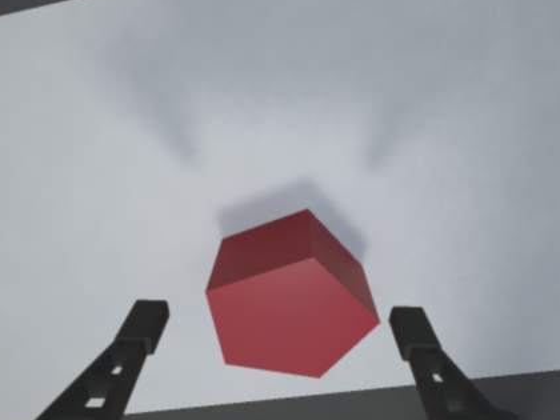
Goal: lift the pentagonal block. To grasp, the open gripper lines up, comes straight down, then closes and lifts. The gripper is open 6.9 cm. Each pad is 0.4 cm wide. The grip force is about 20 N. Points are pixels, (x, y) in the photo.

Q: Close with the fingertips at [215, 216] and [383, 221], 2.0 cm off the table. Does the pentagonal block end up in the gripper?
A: No
